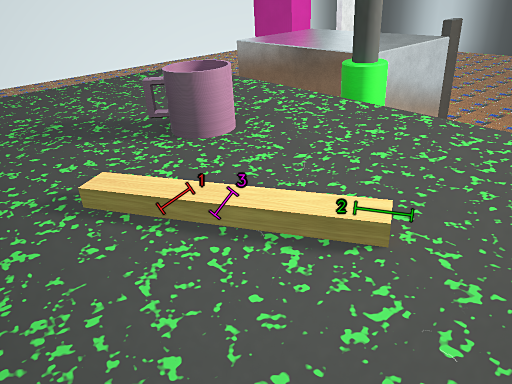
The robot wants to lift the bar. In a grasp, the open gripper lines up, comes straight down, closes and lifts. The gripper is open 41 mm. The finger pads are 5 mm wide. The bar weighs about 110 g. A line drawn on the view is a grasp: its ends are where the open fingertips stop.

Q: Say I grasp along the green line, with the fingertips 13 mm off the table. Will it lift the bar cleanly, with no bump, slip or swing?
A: No
